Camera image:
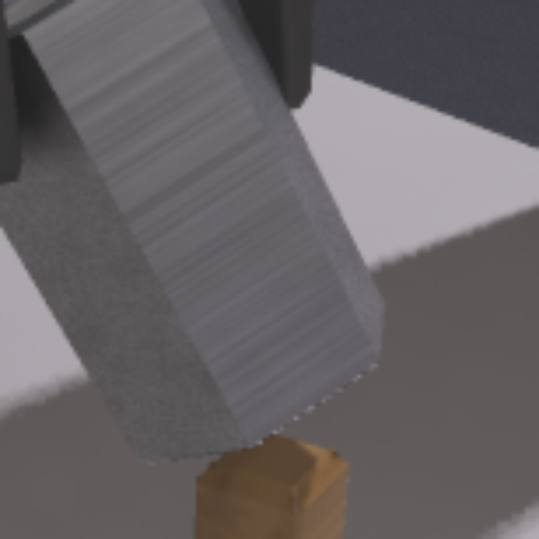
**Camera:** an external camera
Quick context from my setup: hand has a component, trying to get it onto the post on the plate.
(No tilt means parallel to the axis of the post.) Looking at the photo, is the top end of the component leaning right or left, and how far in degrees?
Left, 30°
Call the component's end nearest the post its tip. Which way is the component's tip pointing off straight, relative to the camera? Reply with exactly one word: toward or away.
toward
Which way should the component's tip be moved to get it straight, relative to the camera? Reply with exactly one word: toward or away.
away
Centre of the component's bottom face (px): [265, 384]
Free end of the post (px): [274, 456]
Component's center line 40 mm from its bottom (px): [72, 24]
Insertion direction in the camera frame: [-0.08, 0.79, 0.61]
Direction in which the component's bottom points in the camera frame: [0.43, 0.76, 0.49]
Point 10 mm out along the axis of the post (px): [278, 371]
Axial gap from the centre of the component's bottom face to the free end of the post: 8.1 mm
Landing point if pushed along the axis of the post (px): [262, 452]
